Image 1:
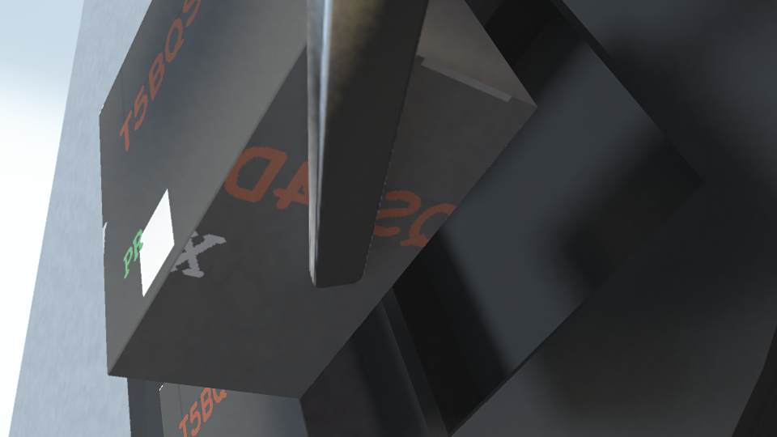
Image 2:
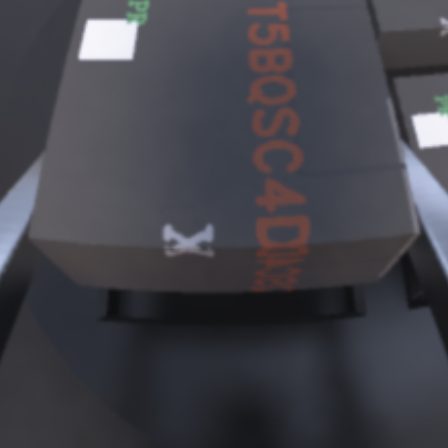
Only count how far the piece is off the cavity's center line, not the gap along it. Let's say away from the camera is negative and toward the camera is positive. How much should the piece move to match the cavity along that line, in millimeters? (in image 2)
-1.2 mm

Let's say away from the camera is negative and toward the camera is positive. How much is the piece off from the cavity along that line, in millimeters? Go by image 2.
+1.2 mm
